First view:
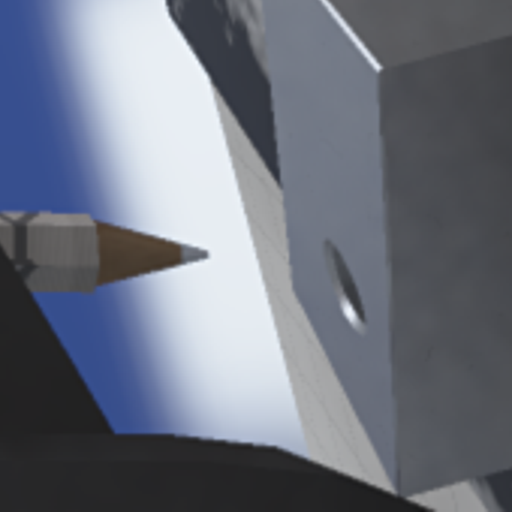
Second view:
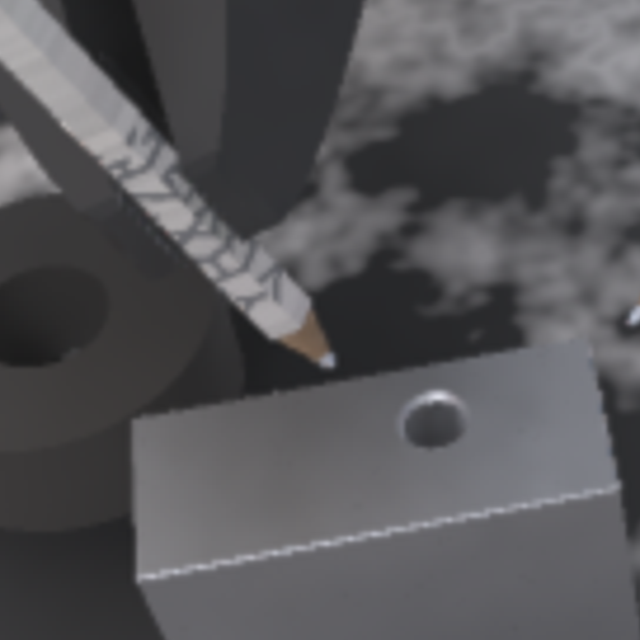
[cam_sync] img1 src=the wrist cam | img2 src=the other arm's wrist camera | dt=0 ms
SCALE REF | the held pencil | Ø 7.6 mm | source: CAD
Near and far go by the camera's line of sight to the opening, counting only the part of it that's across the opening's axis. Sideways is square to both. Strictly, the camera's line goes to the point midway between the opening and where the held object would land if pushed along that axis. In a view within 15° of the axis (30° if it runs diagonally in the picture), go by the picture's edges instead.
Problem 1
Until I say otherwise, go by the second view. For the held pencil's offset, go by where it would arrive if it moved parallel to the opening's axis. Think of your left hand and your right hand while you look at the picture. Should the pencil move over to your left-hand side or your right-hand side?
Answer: It should move over to the right-hand side.
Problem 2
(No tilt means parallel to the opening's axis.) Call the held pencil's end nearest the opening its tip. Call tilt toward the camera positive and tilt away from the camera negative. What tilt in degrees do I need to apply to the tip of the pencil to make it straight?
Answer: +3°
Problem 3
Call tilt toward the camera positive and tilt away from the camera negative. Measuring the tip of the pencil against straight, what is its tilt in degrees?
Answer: -3°
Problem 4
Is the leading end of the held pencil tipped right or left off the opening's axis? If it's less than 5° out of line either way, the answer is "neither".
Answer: right
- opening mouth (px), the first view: [343, 286]
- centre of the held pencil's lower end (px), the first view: [208, 254]
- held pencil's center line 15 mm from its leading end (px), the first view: [69, 252]
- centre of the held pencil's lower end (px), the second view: [332, 365]
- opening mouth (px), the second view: [433, 420]
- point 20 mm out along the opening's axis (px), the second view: [408, 322]
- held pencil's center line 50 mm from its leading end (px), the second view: [115, 133]
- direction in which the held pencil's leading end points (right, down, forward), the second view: [0.32, 0.47, 0.83]
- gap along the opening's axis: 14.6 mm
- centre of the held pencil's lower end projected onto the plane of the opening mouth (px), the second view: [354, 435]
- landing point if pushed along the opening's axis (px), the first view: [339, 219]
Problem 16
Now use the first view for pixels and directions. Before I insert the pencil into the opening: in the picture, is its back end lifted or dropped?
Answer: Lifted
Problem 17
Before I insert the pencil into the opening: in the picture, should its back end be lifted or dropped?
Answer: Dropped
